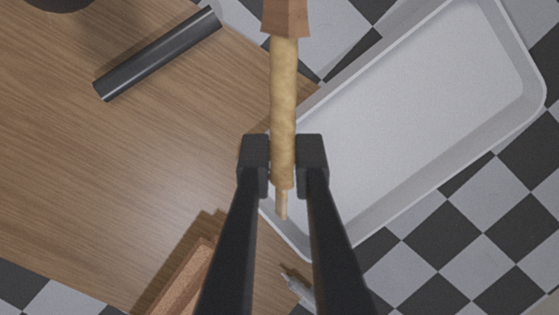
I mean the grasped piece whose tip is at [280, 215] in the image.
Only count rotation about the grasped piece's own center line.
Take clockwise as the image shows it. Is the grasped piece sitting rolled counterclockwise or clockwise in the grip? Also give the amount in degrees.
counterclockwise, 32°
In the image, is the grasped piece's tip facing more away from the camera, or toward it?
away
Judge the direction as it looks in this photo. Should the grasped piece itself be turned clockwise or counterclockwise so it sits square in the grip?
clockwise
